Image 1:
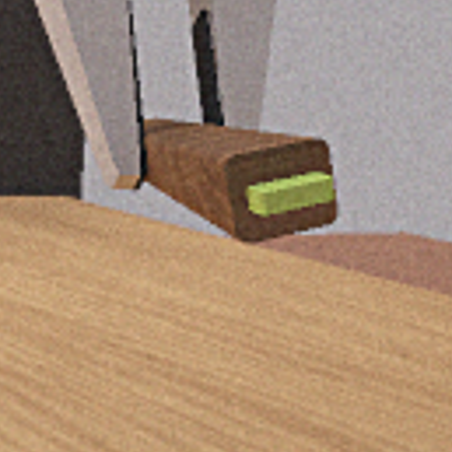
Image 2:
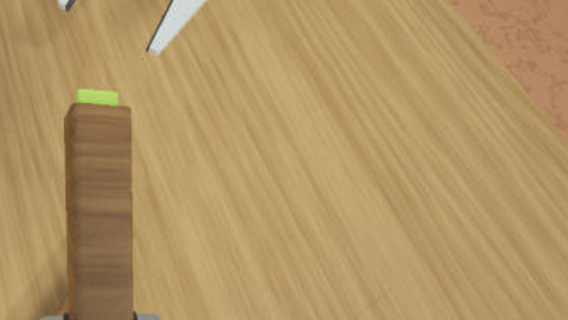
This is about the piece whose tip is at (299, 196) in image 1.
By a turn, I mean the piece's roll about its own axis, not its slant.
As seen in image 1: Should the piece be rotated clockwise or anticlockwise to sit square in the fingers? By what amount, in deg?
clockwise, 14.5 deg
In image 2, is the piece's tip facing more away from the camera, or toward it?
away
